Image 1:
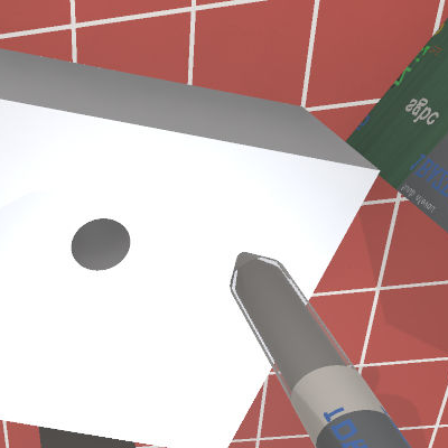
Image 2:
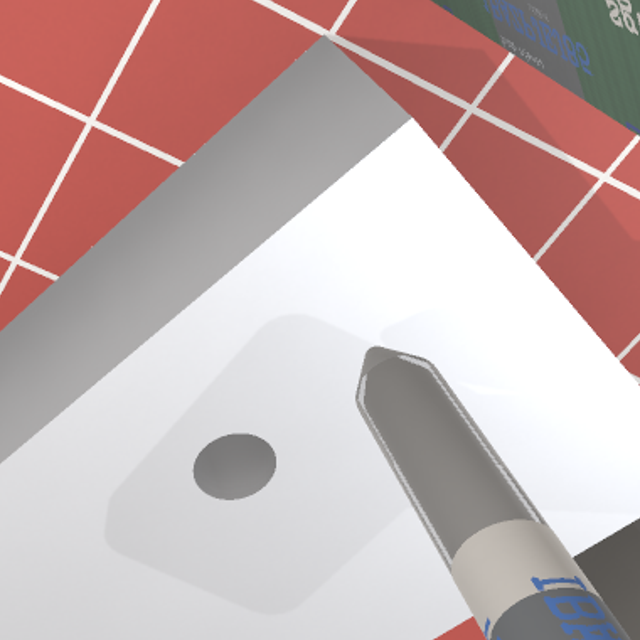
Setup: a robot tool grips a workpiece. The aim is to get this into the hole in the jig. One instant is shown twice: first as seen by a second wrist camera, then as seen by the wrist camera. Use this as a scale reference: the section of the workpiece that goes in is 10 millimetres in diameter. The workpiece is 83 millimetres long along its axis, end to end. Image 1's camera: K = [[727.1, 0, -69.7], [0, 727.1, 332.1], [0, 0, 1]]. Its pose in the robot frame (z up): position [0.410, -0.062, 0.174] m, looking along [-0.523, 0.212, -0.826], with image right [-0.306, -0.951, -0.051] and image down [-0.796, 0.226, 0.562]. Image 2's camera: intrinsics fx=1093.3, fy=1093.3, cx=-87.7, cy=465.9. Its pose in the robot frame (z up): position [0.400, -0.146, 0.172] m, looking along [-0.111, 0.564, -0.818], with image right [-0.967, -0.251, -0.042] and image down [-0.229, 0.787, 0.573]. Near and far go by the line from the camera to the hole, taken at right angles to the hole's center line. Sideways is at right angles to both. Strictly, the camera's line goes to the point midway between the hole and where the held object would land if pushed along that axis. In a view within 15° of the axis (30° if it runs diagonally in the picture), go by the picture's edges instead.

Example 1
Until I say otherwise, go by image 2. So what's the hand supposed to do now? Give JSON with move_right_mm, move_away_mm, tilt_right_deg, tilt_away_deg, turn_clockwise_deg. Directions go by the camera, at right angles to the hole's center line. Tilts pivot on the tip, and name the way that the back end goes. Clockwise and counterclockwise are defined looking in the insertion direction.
{"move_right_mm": -22.6, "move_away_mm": 13.2, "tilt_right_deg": 0, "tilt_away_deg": -1, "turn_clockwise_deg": 0}
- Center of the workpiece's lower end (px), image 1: (243, 257)
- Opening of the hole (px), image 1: (100, 245)
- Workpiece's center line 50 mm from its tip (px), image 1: (353, 435)
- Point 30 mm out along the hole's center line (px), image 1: (125, 326)
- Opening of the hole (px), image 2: (234, 467)
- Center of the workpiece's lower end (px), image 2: (374, 354)
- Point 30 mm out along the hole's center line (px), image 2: (282, 606)
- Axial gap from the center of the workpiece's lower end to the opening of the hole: 7 mm
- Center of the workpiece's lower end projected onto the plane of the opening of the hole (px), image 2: (359, 329)
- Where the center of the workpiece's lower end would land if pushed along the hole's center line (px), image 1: (232, 241)
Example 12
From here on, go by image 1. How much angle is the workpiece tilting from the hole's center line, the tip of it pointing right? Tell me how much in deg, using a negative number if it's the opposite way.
0
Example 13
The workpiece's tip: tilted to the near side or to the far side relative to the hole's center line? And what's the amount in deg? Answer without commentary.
Near side, 1 degree
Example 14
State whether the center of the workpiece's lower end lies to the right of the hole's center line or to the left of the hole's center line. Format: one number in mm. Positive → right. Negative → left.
23
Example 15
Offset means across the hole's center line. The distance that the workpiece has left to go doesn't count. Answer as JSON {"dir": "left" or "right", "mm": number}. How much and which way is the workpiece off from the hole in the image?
{"dir": "right", "mm": 23}
